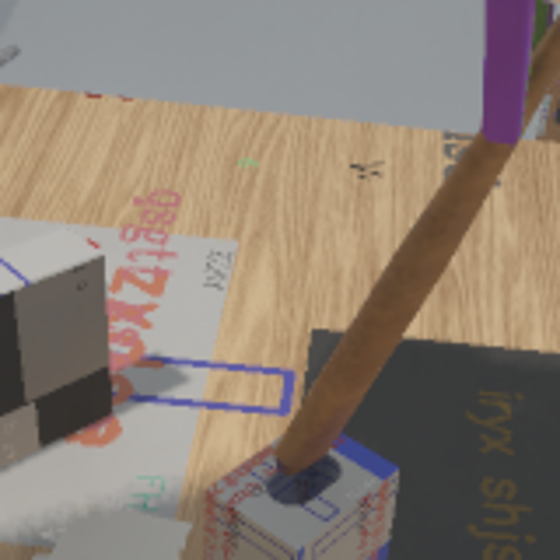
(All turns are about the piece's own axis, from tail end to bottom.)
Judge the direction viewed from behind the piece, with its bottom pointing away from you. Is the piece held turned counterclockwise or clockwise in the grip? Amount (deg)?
clockwise, 22°
